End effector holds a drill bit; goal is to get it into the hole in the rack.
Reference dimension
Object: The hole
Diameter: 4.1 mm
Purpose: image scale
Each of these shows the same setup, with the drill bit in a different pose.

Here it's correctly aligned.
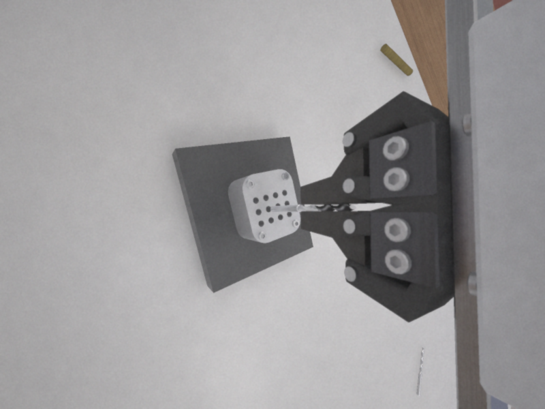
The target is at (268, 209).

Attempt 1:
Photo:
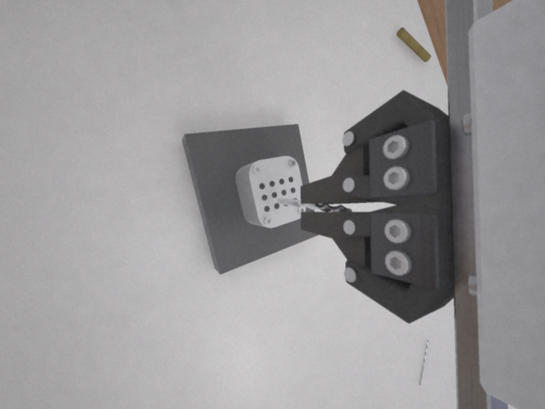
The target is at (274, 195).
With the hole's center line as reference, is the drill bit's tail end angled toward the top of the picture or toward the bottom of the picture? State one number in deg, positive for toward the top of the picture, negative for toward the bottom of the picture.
-4
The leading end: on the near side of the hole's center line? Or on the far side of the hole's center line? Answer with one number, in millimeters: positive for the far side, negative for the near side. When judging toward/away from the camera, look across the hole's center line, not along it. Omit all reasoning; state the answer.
0
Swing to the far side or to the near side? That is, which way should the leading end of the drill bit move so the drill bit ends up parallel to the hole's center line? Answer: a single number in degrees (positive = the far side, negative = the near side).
-4
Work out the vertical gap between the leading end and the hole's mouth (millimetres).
6 mm

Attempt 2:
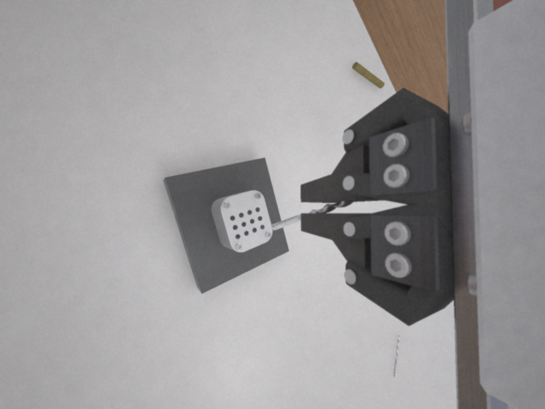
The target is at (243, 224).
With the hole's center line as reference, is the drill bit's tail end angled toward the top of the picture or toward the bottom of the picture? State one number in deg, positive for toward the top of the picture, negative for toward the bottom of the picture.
13
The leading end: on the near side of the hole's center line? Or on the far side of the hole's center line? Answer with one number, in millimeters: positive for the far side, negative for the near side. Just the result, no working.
1
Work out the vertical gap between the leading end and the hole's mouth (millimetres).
43 mm

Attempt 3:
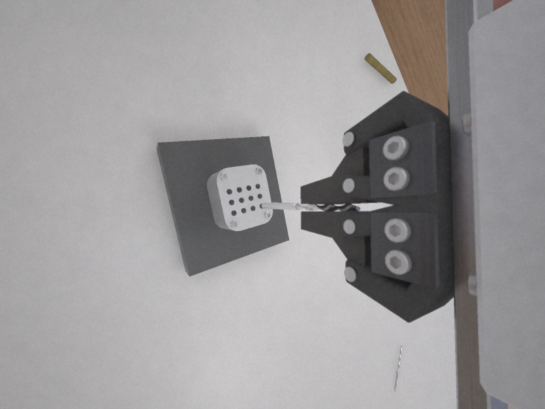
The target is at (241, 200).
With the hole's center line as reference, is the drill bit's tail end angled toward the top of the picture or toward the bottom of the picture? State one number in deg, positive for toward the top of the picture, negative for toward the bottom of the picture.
-3
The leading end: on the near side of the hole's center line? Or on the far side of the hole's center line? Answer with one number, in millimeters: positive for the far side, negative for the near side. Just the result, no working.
3
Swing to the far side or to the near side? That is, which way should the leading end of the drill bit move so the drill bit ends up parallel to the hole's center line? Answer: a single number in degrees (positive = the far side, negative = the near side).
10
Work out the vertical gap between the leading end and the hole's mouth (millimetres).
27 mm

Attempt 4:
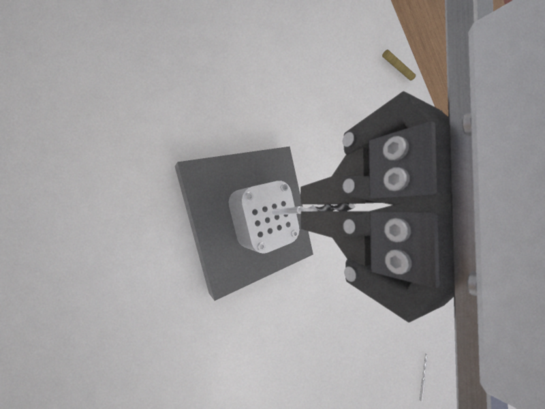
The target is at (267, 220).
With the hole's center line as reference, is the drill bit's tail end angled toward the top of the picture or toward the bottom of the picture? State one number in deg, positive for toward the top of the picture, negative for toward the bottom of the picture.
2
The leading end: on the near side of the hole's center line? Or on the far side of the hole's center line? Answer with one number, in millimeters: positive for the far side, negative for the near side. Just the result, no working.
0
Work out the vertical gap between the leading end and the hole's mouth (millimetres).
9 mm

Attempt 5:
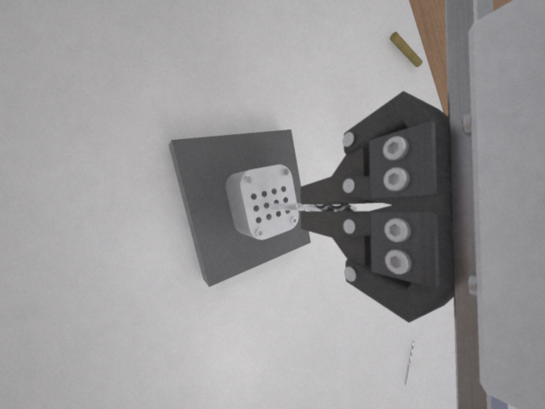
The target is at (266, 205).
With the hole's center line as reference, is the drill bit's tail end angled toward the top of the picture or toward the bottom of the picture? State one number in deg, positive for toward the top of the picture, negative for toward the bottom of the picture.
2
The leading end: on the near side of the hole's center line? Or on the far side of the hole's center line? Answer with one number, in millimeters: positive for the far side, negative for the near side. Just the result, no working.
2
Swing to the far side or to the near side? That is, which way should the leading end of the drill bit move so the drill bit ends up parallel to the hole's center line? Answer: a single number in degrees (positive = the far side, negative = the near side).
1
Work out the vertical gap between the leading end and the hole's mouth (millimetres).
3 mm
